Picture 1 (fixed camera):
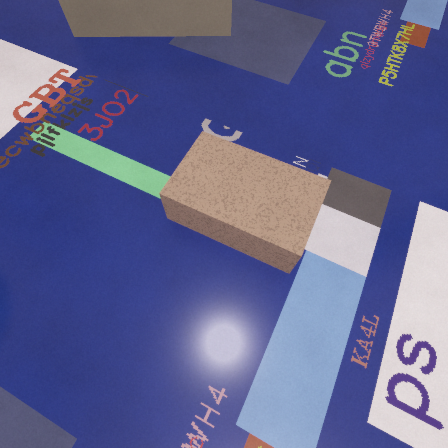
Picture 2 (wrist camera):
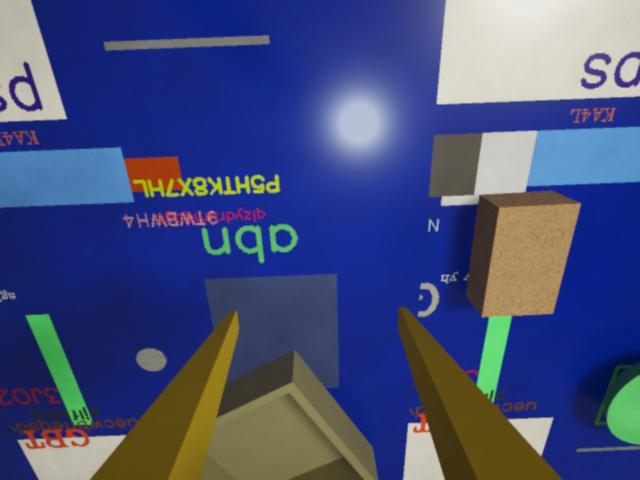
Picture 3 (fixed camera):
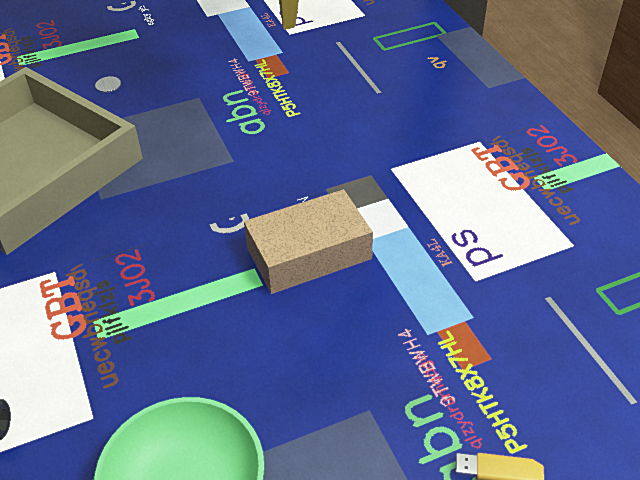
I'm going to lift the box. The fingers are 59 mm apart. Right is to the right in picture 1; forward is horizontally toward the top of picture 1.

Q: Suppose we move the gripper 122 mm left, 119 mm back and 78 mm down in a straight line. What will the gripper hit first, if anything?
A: Nothing
